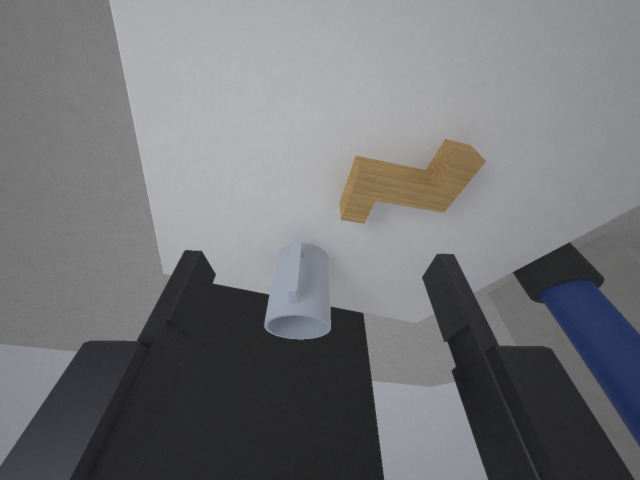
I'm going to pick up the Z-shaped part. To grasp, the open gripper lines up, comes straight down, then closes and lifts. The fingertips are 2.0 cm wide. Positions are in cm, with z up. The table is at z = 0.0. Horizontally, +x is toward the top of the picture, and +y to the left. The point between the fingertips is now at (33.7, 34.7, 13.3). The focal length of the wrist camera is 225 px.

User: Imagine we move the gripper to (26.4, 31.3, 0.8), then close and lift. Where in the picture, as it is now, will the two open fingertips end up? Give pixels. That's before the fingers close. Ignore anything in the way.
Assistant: (303, 210) and (399, 211)

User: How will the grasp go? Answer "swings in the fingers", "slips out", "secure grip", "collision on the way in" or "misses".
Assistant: secure grip

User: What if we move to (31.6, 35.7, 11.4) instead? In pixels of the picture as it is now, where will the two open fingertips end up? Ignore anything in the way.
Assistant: (216, 257) and (390, 260)

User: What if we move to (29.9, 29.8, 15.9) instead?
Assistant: (311, 346) and (511, 348)

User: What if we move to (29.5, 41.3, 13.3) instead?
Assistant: (128, 302) and (298, 304)

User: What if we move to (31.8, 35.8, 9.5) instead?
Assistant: (223, 232) and (383, 235)

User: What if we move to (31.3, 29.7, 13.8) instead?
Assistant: (314, 296) and (507, 299)

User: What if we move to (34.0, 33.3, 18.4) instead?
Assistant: (195, 388) and (522, 392)

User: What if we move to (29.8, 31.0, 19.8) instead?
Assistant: (279, 445) and (532, 448)

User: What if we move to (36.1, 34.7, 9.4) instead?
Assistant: (217, 175) and (421, 178)
